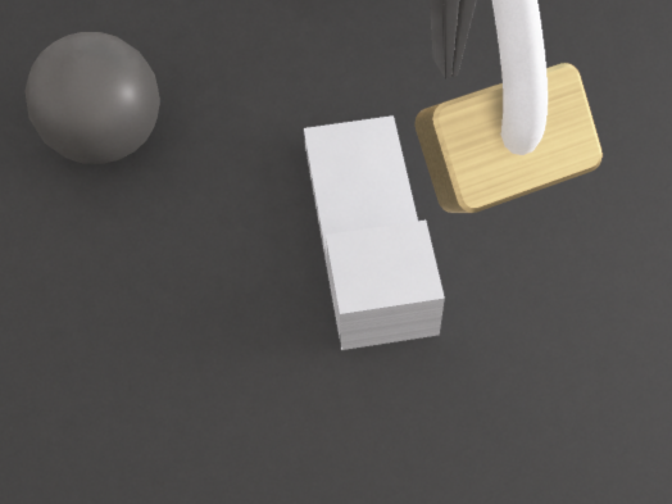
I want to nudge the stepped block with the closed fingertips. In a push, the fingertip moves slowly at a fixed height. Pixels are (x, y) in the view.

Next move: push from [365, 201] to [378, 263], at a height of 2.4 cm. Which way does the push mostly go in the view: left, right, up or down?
down

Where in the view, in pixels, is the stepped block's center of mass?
[373, 243]

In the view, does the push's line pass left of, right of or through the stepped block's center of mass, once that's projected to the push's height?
Through it

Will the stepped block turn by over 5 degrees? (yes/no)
no
